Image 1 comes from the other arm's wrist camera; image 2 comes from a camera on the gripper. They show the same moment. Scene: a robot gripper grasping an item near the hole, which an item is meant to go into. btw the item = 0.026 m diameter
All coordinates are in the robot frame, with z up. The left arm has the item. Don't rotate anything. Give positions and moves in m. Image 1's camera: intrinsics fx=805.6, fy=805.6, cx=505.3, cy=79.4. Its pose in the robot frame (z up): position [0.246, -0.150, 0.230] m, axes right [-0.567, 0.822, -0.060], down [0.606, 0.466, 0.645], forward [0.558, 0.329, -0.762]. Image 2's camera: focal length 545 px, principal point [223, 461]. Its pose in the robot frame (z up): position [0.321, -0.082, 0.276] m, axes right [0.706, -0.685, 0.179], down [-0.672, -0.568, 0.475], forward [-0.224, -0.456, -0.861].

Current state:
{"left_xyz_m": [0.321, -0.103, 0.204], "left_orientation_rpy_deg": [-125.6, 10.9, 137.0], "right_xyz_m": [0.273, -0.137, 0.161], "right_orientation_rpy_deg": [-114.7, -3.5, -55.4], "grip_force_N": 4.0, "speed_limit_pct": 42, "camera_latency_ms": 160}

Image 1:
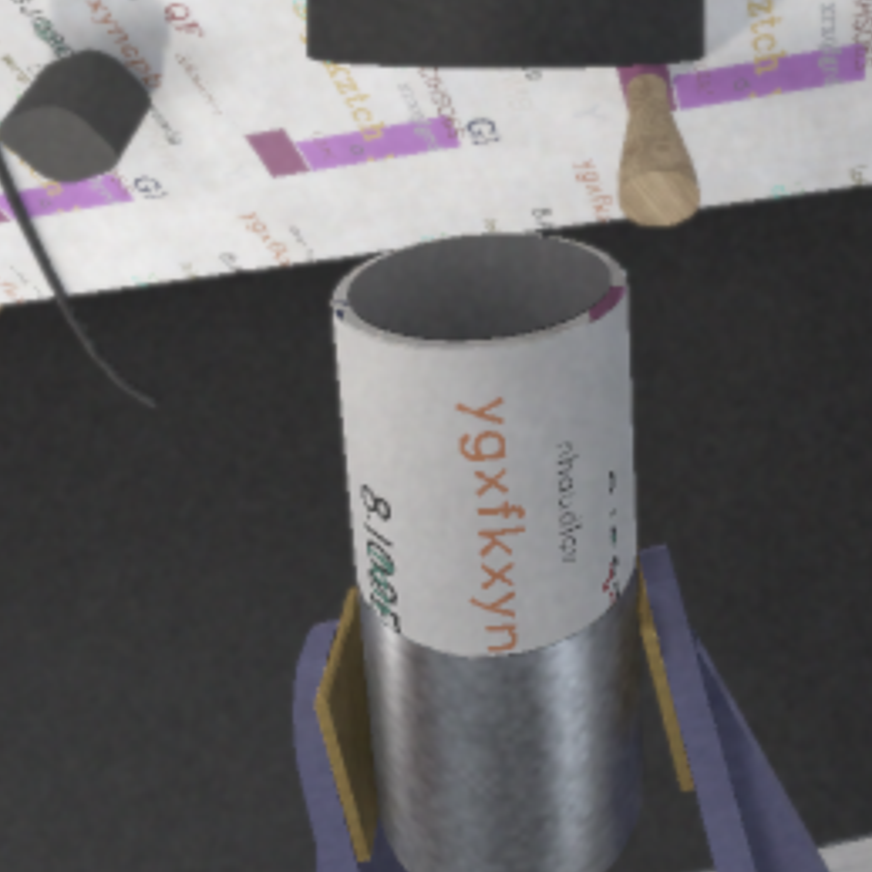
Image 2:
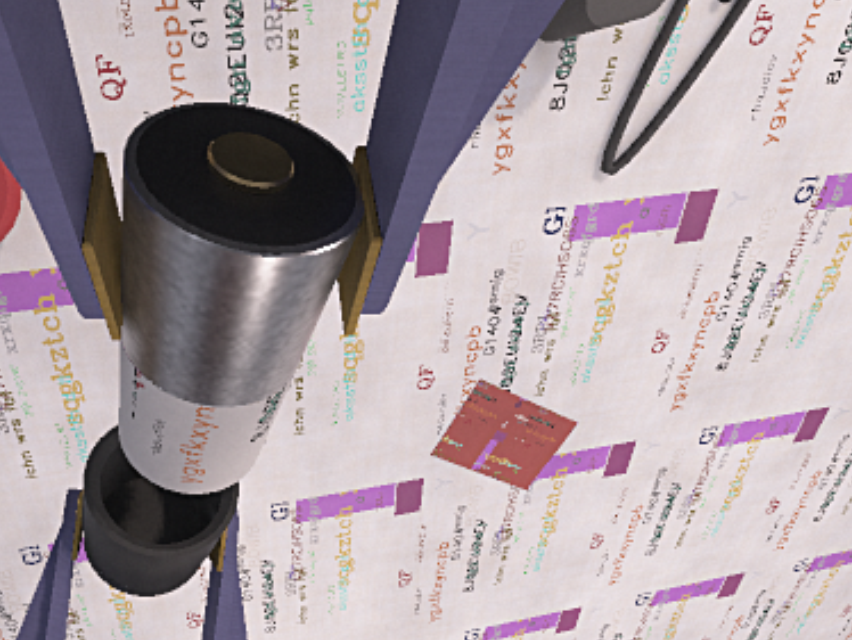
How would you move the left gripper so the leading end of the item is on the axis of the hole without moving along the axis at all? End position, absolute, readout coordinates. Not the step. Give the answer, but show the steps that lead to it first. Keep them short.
Now at [0.321, -0.103, 0.204]
Move by [-0.002, 0.002, 0.001]
x: 0.321 - 0.002 = 0.319
y: -0.103 + 0.002 = -0.101
z: 0.204 + 0.001 = 0.205
=> [0.319, -0.101, 0.205]

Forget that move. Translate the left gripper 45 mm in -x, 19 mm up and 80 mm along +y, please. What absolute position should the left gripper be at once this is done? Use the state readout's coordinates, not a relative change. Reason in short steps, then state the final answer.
Now at [0.321, -0.103, 0.204]
Move by [-0.045, 0.080, 0.019]
x: 0.321 - 0.045 = 0.276
y: -0.103 + 0.080 = -0.023
z: 0.204 + 0.019 = 0.223
=> [0.276, -0.023, 0.223]
